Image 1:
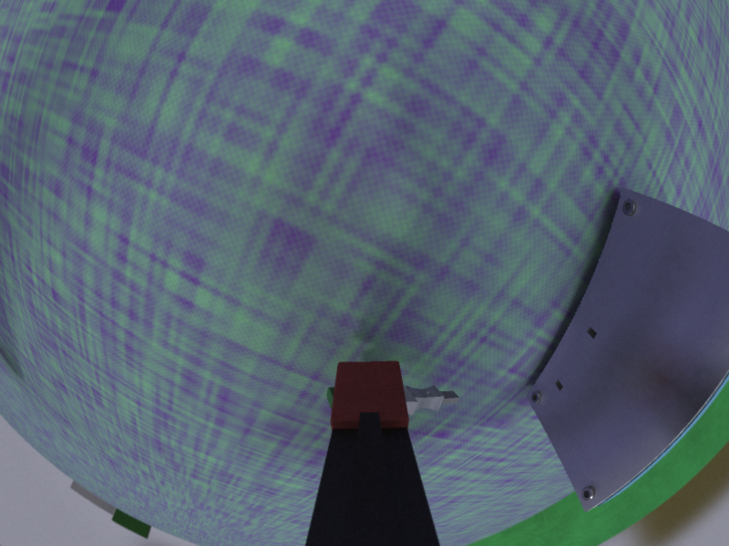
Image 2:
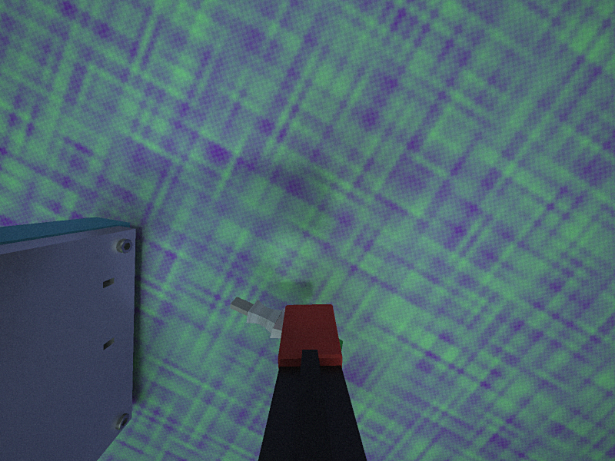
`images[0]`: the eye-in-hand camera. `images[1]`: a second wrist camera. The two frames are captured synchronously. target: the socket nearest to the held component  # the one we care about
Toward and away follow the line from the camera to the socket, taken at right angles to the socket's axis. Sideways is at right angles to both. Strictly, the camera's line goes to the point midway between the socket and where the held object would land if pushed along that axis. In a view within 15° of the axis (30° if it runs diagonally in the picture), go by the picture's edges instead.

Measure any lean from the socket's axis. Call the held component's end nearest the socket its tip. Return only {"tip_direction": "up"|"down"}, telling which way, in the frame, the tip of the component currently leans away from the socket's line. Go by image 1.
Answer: {"tip_direction": "up"}
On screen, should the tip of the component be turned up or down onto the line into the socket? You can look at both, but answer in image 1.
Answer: down
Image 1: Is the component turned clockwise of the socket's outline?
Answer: No.
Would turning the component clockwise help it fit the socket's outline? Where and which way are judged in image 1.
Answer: Yes.
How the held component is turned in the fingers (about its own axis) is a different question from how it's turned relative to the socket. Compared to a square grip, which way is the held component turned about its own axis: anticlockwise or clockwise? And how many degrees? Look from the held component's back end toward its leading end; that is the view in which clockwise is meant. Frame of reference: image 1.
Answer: 5° anticlockwise
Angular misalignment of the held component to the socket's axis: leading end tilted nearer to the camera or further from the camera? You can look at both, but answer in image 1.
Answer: further
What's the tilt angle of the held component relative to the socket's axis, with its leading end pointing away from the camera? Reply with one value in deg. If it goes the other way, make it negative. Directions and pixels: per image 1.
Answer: 14
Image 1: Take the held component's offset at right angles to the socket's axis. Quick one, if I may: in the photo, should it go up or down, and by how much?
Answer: Up, 1 mm
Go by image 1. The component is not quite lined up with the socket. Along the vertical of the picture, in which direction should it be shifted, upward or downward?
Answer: Upward
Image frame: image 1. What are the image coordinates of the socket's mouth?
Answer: (558, 385)
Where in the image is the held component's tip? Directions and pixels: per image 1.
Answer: (455, 396)
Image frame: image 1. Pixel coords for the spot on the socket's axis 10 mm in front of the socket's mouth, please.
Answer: (540, 387)
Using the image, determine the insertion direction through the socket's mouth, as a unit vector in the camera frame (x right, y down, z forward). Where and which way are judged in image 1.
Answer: [0.99, 0.13, 0.11]
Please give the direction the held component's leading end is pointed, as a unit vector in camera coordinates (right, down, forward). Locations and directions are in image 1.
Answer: [0.92, 0.19, 0.33]
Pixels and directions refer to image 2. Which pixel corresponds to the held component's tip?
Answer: (233, 302)
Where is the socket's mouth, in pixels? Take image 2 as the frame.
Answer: (108, 282)
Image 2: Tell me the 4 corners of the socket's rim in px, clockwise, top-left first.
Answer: (102, 282), (114, 277), (114, 283), (102, 288)
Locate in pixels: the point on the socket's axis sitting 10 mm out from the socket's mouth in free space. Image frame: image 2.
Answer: (136, 287)
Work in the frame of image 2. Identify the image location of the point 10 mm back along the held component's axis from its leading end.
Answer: (259, 313)
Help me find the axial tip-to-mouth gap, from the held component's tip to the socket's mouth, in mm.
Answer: 45
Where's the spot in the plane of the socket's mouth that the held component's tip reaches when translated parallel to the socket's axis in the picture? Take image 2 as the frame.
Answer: (106, 280)
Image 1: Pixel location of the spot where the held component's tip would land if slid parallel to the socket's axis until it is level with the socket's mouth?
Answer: (558, 388)
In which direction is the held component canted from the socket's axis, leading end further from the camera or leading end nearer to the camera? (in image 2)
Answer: further
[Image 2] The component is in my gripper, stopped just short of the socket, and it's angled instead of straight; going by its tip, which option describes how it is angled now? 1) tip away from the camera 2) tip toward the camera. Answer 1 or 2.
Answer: 1
